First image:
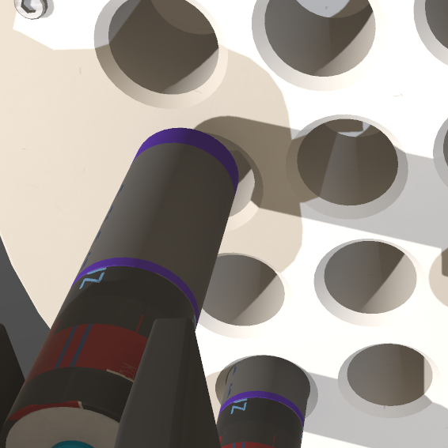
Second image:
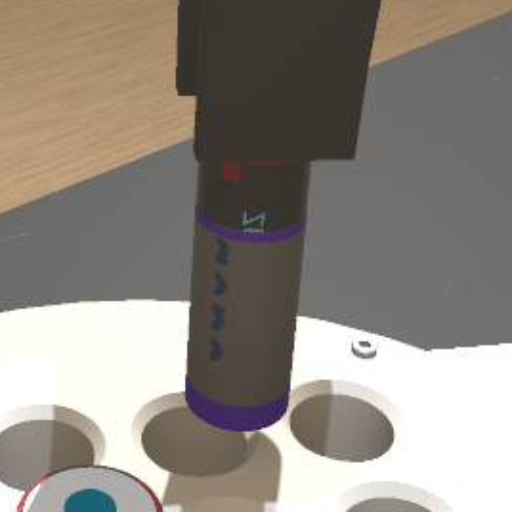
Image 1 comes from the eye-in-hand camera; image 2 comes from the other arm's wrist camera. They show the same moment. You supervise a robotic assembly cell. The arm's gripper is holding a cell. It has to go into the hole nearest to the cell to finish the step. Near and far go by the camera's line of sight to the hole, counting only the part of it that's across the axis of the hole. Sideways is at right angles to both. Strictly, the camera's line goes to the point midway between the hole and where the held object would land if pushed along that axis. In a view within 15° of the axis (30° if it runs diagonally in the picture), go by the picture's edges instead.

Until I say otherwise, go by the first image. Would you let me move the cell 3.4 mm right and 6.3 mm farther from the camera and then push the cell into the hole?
Yes. It's already straight, so go ahead.
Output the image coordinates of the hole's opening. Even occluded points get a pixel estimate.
(202, 184)
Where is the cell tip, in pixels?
(187, 171)
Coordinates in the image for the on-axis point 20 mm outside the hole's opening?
(179, 247)
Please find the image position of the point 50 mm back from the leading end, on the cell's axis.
(111, 368)
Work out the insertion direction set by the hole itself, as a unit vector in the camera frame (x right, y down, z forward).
[0.01, -0.57, 0.82]
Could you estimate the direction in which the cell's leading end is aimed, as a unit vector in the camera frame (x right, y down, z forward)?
[0.00, -0.57, 0.82]
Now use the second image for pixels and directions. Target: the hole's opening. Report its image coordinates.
(194, 432)
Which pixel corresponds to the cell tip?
(236, 398)
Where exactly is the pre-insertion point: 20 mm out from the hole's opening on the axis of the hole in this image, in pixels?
(200, 338)
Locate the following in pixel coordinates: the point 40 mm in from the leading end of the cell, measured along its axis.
(251, 200)
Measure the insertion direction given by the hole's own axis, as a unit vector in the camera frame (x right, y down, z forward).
[-0.02, 0.92, 0.39]
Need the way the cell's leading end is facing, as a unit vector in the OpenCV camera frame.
[-0.02, 0.92, 0.40]
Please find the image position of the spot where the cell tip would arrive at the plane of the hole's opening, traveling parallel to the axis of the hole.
(233, 430)
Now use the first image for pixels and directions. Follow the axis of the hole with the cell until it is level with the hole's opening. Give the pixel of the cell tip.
(195, 151)
